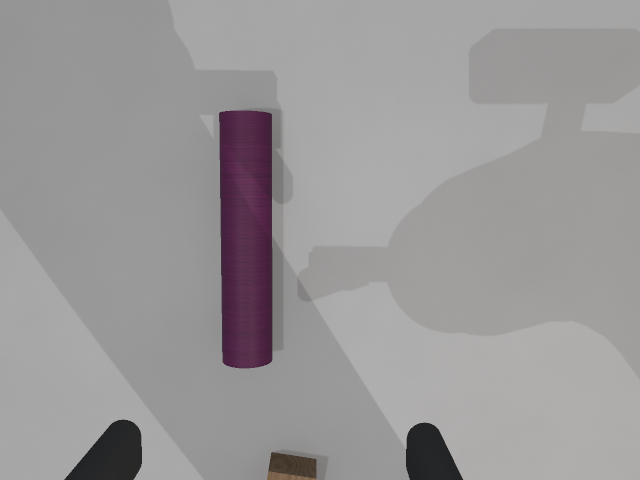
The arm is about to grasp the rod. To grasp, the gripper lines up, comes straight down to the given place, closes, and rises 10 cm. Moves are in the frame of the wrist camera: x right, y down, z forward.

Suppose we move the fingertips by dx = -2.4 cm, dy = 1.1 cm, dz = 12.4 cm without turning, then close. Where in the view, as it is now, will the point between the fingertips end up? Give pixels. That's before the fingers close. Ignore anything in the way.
(246, 373)

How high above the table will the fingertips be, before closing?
0.9 cm

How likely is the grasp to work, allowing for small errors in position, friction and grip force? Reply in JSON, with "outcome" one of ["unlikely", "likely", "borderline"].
{"outcome": "unlikely"}

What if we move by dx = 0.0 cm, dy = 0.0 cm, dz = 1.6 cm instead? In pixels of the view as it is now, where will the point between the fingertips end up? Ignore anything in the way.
(279, 427)

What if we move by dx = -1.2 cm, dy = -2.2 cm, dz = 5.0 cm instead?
(250, 330)

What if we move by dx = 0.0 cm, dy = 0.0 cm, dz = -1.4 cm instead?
(269, 473)
